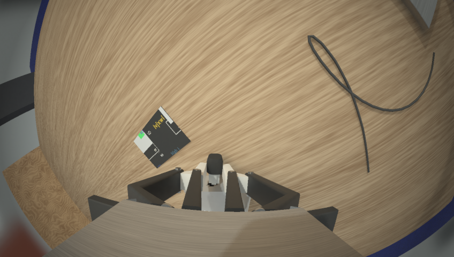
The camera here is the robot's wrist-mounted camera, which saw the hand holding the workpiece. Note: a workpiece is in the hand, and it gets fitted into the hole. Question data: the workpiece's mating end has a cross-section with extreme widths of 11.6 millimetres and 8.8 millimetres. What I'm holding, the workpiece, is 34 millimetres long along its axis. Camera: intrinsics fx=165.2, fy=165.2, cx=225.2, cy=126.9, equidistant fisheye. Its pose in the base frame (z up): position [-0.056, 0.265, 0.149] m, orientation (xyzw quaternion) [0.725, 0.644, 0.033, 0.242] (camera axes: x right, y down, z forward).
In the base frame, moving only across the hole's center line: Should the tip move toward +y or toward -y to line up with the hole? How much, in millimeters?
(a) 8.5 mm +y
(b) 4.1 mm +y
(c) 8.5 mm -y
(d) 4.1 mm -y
d

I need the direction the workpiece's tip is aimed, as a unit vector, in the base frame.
[0.97, -0.23, 0.05]

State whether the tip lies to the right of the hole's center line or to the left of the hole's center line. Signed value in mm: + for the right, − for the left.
1.6

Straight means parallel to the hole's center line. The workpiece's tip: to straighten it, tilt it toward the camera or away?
Toward, by 9°.

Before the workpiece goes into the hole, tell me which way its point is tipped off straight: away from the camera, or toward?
Away

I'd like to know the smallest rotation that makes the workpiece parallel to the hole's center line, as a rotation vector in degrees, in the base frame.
[0, 3, 21]

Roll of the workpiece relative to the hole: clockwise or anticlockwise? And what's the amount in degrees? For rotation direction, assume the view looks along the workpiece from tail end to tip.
Can't tell exactly from this view: somewhere between 10° anticlockwise and 52° anticlockwise. I'd look again from closer, or from another side.

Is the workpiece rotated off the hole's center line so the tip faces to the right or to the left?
Left

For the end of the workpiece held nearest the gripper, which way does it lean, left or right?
right
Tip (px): (213, 181)
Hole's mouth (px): (213, 182)
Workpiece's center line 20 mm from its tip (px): (214, 167)
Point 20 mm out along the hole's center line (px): (207, 169)
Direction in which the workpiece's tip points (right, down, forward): [-0.07, 0.92, 0.37]
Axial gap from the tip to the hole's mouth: 4.8 mm
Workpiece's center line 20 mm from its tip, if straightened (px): (207, 167)
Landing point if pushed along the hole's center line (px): (215, 184)
